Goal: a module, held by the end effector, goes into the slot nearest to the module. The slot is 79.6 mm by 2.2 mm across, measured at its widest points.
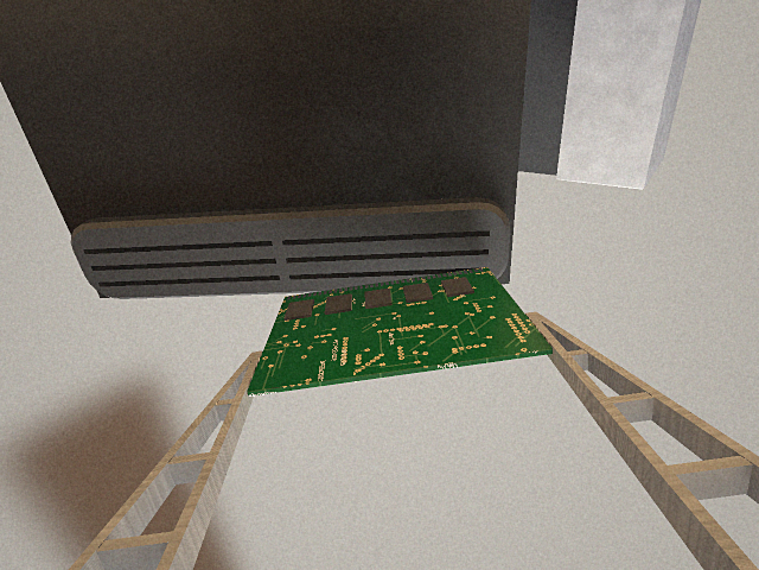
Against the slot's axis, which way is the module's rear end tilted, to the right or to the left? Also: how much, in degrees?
right, 5°
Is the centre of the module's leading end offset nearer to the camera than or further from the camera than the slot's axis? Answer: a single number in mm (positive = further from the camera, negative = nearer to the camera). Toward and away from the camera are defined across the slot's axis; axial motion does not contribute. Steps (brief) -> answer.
Leading end at x=385, y=283, slot at x=386, y=273
Gap along the axis ≈ 7.4 mm
Pushed straight in, it lands at x=386, y=274
Its miss has a component of 0.5 px further from the camera
Scale that way ≈ 2.19 px/mm
Offset = 0.5 / 2.19 = 0.2 mm
=> 0.2
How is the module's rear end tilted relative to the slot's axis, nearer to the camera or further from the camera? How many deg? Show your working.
Leading end at x=385, y=283
50 mm back along its center line: x=394, y=344
If it were straight, that would be at x=376, y=368
The difference has a component of 24.2 px nearer to the camera
At about 2.68 px/mm, that's 24.2 / 2.68 = 9.0 mm
Its rear end leans asin(9.0 / 50) = 10° that way, so its leading end points further from the camera
=> nearer, 10°
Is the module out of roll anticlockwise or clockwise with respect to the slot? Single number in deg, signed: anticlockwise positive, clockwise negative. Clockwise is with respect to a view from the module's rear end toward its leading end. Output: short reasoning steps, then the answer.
Across its leading end, its midline runs from x=289, y=297 to x=482, y=269
Matched to the slot, that would run from x=288, y=291 to x=483, y=275
So it's rolled about 4° anticlockwise
=> 4
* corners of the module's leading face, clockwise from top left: x=289, y=295, x=482, y=267, x=483, y=271, x=290, y=299
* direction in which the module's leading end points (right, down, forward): [-0.03, -0.37, 0.93]
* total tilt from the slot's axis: 12°
